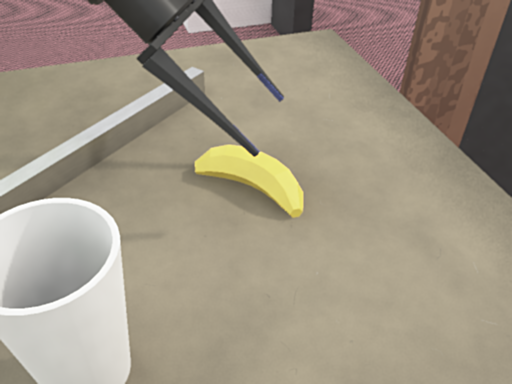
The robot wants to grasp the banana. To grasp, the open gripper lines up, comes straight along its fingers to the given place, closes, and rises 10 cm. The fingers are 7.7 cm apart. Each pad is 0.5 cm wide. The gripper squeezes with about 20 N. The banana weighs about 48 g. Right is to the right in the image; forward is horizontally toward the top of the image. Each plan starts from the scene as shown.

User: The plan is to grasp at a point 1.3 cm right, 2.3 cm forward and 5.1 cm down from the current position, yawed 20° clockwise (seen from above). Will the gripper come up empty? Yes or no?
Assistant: Yes

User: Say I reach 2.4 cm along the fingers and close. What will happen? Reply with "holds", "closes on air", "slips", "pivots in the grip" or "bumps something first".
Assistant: closes on air

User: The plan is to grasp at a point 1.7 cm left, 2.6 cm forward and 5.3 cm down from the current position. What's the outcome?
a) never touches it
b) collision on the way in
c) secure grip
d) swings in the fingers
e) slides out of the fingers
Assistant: c

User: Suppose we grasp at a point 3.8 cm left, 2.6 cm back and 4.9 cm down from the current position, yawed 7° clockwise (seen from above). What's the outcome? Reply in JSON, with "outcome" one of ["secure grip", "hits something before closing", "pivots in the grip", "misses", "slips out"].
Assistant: {"outcome": "hits something before closing"}

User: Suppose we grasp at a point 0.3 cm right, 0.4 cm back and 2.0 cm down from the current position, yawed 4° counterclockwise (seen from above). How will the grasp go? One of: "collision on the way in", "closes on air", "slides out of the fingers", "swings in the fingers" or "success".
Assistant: closes on air

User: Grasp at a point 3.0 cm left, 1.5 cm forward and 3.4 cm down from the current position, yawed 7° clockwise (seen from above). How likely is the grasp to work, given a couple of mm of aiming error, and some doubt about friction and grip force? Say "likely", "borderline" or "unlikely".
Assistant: borderline
